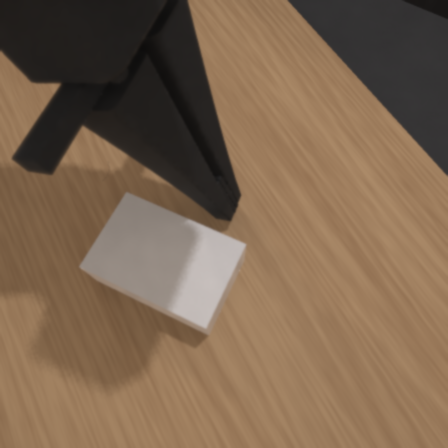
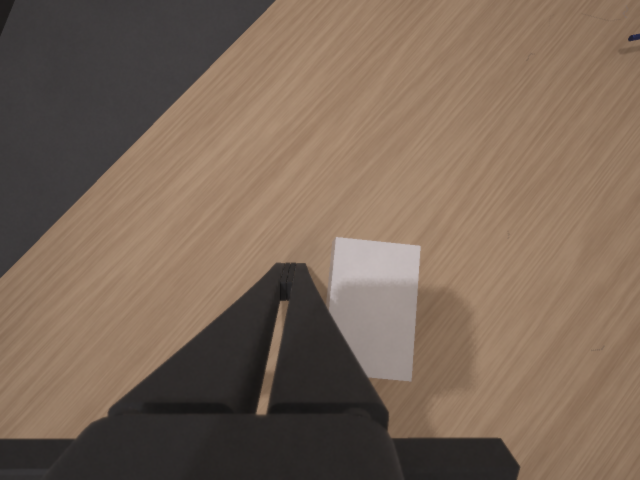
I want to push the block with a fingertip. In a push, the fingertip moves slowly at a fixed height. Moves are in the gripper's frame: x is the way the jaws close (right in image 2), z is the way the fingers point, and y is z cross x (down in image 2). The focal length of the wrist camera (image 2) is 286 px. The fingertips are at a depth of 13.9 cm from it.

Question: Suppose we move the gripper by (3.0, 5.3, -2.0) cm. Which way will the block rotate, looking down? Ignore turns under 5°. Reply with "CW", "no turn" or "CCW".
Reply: CCW
